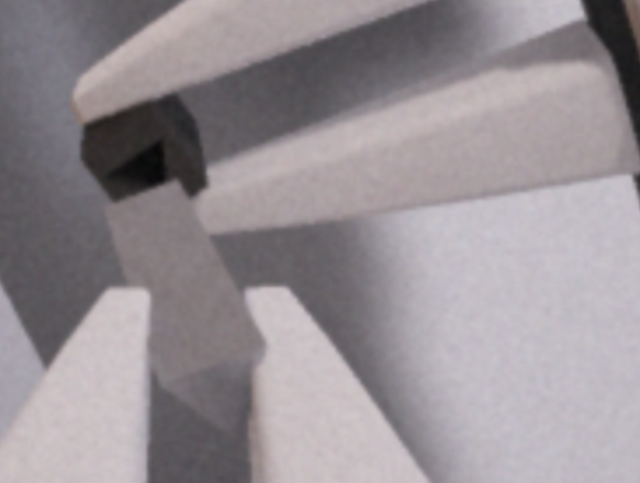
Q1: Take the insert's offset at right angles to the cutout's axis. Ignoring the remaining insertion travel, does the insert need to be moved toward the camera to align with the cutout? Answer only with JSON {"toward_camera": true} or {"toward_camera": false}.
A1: {"toward_camera": false}
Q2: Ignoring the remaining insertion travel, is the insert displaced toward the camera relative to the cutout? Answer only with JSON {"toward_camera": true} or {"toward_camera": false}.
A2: {"toward_camera": true}
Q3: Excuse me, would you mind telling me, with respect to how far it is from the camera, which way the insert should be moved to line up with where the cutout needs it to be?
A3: Farther from the camera
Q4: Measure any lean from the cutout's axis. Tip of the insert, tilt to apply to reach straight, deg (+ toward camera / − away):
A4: 4°
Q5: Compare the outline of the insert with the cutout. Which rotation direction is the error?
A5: Clockwise
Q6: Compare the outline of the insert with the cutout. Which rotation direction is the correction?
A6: Counterclockwise
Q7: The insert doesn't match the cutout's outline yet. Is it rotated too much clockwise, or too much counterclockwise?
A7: It's rotated too much clockwise.
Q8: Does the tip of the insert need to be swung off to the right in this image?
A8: Yes.
